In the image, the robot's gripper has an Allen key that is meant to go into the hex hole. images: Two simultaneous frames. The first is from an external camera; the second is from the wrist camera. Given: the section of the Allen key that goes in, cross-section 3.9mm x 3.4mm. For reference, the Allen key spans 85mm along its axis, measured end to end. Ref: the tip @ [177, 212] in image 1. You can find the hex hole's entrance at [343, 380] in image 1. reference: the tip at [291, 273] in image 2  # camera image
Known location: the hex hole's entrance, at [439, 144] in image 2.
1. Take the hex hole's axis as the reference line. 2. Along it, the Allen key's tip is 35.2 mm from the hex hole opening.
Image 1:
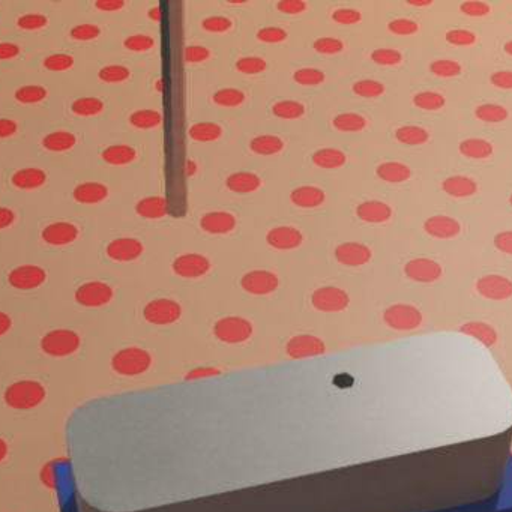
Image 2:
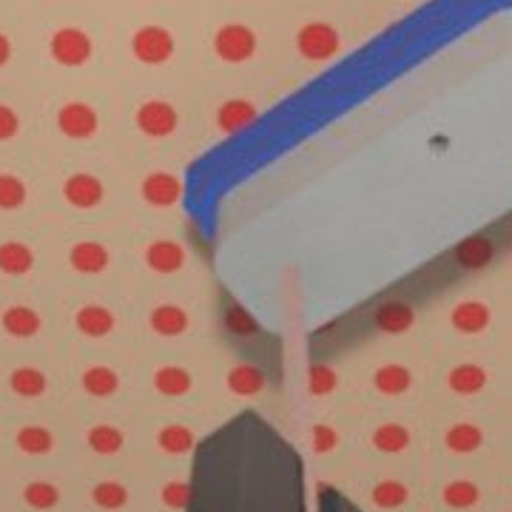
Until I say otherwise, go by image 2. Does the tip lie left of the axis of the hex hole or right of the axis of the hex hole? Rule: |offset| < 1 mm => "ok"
Left
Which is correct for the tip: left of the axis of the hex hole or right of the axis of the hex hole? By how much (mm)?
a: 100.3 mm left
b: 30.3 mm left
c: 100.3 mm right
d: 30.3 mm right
b
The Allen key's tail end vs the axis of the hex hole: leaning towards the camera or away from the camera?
Towards
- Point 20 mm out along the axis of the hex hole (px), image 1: [349, 300]
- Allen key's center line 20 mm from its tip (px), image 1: [174, 104]
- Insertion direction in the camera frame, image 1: [0.01, 0.66, 0.75]
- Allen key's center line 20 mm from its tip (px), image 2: [294, 336]
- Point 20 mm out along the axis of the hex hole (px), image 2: [456, 196]
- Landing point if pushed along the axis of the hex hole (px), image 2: [284, 172]
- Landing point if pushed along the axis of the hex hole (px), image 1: [185, 361]
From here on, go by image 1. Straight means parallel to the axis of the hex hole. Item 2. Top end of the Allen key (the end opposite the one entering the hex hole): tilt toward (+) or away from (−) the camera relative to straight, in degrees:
-5°
